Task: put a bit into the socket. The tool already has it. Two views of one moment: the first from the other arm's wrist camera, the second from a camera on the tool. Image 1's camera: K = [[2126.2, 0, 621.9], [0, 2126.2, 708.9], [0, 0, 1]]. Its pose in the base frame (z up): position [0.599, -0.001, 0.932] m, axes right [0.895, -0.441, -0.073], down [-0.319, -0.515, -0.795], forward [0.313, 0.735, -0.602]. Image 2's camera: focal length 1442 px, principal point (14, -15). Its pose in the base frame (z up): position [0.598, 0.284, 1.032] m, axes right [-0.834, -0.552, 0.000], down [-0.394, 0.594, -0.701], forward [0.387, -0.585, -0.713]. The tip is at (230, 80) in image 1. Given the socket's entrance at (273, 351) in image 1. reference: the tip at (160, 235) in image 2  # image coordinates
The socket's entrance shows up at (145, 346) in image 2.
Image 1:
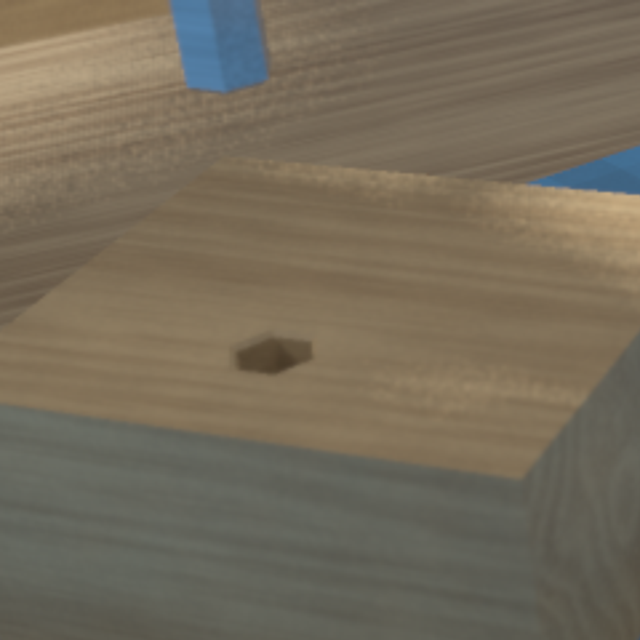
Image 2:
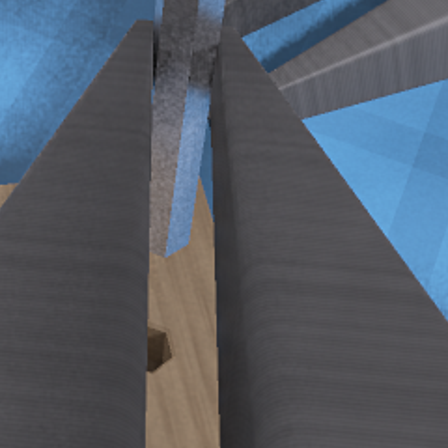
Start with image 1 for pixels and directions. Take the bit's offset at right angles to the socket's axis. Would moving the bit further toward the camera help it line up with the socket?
No

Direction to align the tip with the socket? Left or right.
left

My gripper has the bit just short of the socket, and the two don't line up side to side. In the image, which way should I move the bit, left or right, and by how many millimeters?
Left, 0.7 mm

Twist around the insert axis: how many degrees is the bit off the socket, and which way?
4.8°, clockwise

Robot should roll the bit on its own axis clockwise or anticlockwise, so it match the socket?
anticlockwise

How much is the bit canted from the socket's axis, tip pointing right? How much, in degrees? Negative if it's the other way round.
0.0

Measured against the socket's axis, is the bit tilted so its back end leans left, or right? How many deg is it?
0.0 degrees
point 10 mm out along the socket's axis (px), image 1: (254, 254)
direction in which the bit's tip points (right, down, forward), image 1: [0.07, 0.80, 0.60]
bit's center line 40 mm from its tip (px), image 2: (185, 37)
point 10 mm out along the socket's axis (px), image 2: (150, 309)
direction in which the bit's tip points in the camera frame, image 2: [0.00, 0.70, 0.71]
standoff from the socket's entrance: 26.7 mm
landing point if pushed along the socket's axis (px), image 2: (147, 338)
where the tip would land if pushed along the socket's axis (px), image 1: (282, 355)
